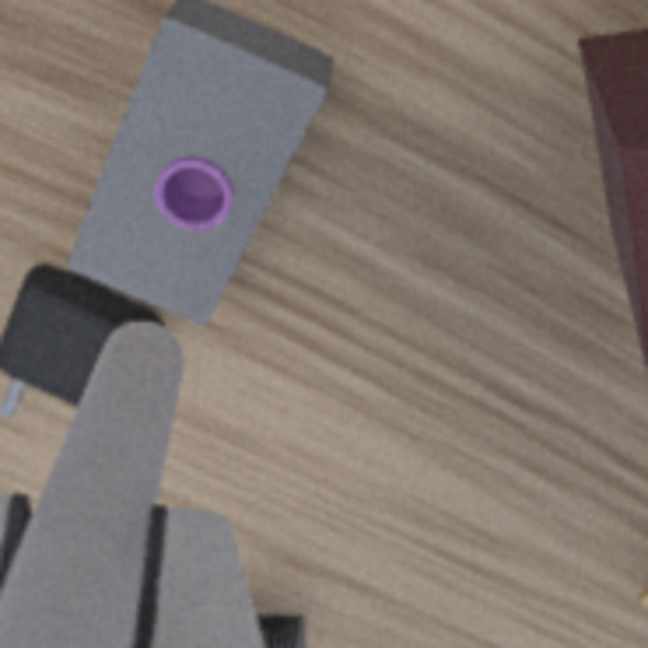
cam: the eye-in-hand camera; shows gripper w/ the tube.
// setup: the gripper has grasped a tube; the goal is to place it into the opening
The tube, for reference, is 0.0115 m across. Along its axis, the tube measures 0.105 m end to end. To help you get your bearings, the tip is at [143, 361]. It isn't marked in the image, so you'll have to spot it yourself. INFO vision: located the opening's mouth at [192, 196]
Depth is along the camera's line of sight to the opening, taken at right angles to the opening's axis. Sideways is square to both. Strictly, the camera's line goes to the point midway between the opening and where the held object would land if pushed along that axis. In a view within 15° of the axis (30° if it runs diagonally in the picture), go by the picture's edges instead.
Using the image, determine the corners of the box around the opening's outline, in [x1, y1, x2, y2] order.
[162, 168, 223, 224]

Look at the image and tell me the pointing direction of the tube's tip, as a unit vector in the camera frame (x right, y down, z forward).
[0.05, -0.47, 0.88]

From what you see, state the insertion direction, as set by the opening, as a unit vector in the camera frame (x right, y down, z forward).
[0.18, -0.69, 0.70]

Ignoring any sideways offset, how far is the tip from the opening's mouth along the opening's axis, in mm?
72.5 mm

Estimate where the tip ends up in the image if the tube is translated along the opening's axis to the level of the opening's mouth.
[228, 149]

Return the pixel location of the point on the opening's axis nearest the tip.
[98, 418]

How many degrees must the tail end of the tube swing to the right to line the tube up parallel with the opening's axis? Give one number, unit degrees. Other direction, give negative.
-1

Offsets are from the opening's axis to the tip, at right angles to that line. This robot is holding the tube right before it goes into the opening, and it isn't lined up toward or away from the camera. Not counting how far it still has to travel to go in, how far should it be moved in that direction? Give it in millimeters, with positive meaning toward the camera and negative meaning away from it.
-12.8 mm

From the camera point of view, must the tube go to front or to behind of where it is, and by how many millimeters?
To behind, 12.8 mm

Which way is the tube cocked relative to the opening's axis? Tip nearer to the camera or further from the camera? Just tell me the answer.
Further

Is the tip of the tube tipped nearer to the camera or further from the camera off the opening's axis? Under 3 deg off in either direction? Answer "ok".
Further

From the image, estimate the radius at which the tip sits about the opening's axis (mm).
13.1
